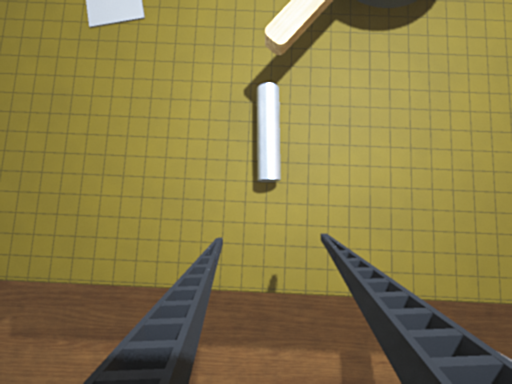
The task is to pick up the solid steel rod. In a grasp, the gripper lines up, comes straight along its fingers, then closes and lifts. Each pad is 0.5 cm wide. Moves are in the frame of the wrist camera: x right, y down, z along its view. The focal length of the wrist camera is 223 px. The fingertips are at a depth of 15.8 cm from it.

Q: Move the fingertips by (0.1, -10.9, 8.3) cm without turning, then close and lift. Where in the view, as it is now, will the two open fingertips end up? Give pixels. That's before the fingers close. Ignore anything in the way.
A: (235, 123) and (299, 120)

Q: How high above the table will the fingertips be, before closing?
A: 0.9 cm

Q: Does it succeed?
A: Yes.

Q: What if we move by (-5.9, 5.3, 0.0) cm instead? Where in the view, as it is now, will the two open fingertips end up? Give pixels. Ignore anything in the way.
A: (139, 315) and (237, 311)

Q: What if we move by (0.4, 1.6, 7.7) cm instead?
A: (237, 240) and (302, 237)

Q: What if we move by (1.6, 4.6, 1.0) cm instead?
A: (246, 298) and (338, 295)

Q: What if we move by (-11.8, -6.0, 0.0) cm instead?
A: (55, 156) and (153, 152)

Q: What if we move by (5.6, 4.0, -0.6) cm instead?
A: (304, 301) and (406, 297)

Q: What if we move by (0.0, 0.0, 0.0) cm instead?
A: (222, 240) and (320, 236)

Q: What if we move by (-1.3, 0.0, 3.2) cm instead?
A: (213, 232) and (294, 229)

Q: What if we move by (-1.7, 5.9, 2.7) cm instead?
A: (206, 305) and (290, 302)
